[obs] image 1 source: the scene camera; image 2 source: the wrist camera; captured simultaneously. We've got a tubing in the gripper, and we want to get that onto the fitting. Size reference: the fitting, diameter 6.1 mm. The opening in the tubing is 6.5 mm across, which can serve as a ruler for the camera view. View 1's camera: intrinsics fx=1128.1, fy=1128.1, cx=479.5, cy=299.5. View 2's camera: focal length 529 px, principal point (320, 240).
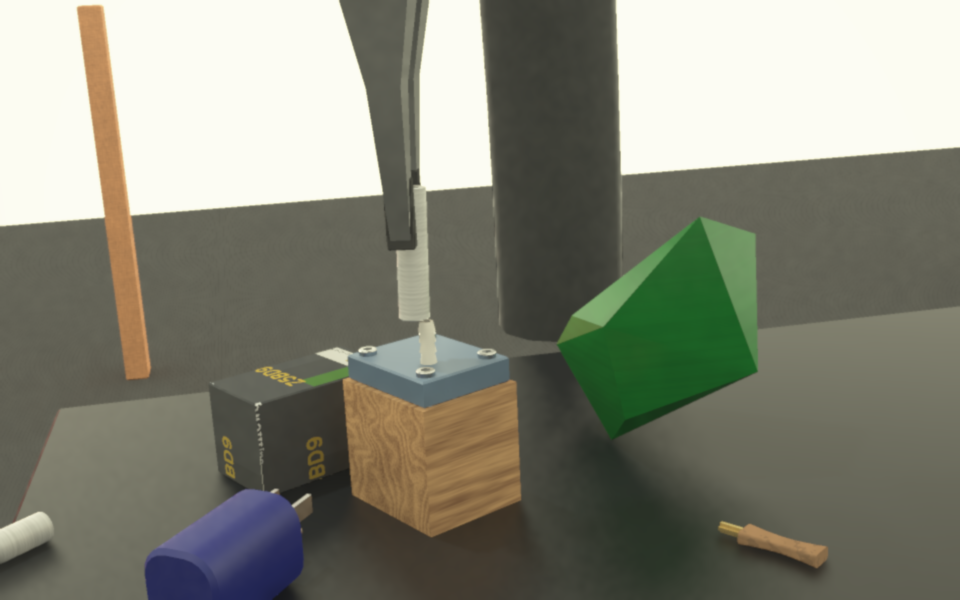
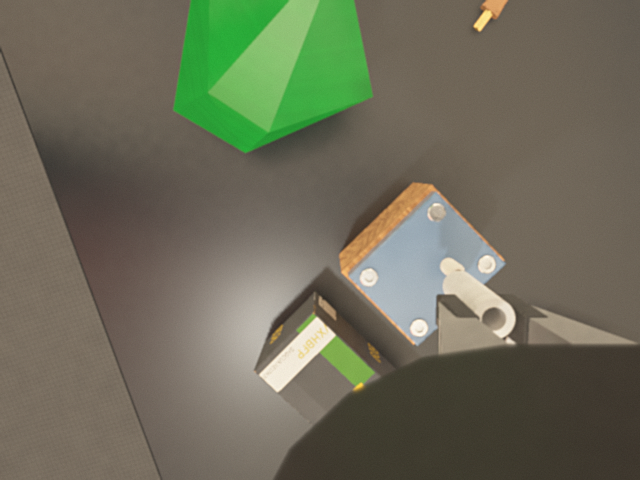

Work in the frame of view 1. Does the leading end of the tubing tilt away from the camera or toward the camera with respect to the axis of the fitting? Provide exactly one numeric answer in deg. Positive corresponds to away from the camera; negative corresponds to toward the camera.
-2
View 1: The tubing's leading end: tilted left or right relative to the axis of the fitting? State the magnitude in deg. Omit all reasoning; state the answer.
left, 2°
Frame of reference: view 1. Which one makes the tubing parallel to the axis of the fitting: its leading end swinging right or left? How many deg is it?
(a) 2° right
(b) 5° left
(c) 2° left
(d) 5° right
a
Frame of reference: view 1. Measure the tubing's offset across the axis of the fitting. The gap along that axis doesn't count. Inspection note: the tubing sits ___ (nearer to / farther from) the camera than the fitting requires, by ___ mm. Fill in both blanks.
Farther from, 1 mm
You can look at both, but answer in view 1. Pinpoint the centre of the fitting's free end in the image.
(426, 321)
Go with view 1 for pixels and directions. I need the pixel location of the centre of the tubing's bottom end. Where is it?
(414, 317)
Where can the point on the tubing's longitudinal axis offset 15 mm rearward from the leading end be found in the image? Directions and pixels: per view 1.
(413, 276)
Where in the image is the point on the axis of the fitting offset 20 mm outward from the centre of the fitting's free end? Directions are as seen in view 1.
(422, 266)
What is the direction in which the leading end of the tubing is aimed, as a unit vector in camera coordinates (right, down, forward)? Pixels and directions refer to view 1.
[0.02, 0.97, 0.22]
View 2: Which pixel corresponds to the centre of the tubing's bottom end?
(458, 285)
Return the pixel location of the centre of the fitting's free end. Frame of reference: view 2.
(458, 273)
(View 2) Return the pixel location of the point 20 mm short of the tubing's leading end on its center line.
(471, 298)
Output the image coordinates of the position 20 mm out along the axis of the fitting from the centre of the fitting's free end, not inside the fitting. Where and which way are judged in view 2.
(473, 285)
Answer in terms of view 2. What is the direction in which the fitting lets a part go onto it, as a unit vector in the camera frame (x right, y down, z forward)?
[0.02, -0.13, 0.99]
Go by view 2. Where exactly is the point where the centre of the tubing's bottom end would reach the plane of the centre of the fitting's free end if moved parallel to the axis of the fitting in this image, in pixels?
(457, 285)
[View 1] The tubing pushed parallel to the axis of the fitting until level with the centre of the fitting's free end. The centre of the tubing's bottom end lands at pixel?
(414, 321)
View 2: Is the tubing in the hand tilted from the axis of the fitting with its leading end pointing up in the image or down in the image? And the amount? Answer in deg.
down, 1°
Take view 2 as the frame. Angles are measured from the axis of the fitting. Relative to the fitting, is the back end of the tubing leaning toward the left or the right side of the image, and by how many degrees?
Toward the left side, 2 degrees
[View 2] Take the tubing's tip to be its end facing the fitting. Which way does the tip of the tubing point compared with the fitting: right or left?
Right
